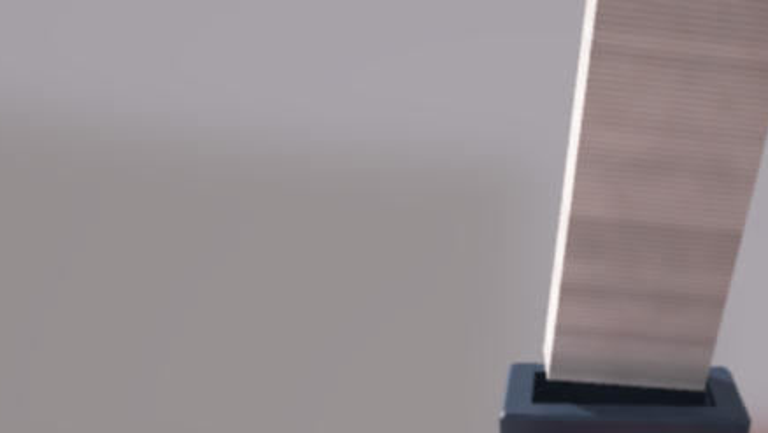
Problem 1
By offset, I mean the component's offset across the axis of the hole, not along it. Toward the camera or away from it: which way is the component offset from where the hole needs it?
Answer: Away
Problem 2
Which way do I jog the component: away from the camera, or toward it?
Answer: toward
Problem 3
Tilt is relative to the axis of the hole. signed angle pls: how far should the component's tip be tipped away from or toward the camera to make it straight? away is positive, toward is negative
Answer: -6°
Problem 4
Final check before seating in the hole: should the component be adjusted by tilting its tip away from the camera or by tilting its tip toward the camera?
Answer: It should be adjusted by tilting its tip 6° toward the camera.
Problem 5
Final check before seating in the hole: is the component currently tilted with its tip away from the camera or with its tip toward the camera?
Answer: It is tilted with its tip 6° away from the camera.
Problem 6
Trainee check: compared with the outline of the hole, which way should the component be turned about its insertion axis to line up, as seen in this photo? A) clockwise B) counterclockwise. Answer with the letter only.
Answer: A
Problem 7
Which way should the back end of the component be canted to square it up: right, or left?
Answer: It should be canted left.
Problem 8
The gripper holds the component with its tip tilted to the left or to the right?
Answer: The tip is tilted to the left.
